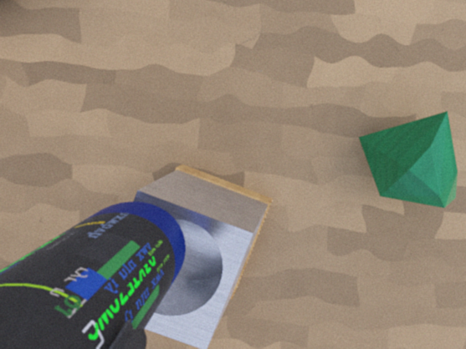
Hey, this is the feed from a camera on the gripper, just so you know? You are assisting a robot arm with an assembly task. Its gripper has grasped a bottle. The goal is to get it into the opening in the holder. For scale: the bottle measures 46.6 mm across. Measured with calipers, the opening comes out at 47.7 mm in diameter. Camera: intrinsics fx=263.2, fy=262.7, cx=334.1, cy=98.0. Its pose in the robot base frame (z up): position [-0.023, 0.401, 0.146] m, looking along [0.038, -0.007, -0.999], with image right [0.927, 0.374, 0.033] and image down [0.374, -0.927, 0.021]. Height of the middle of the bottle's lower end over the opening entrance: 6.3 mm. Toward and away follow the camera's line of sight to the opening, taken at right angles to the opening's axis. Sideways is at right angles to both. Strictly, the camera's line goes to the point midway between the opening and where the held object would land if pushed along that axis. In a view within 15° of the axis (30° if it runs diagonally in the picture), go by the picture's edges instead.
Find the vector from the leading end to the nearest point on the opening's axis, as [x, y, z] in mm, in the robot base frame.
[18.1, -6.1, 0.0]
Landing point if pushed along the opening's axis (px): (141, 242)
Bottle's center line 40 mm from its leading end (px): (56, 325)
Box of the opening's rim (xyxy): [122, 219, 222, 315]
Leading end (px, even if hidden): (132, 250)
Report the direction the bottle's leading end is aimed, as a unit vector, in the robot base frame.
[-0.13, -0.07, -0.99]
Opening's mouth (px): (172, 267)
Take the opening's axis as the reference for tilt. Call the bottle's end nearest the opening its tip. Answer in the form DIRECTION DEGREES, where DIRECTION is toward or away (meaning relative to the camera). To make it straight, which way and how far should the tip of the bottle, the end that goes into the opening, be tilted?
toward 7
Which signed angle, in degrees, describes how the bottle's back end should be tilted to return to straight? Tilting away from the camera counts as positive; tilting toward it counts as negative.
+7°
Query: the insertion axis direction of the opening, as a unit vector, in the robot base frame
[0.00, 0.00, -1.00]
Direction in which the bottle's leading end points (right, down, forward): [-0.18, 0.00, 0.98]
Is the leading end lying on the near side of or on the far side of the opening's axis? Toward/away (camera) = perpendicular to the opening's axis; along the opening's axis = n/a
Far side
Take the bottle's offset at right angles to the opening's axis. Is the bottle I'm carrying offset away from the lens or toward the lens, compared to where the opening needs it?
It's offset away from the lens.
